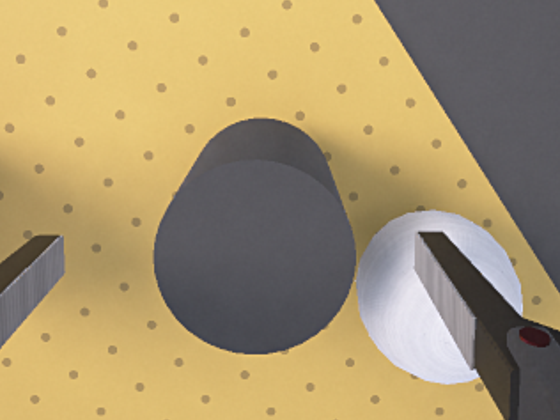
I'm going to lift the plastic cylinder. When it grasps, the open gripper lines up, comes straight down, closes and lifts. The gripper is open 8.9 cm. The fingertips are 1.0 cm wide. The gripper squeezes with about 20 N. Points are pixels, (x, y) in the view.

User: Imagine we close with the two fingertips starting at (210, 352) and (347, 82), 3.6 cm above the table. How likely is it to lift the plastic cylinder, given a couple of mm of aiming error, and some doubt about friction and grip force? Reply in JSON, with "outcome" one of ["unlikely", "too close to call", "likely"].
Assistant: {"outcome": "likely"}
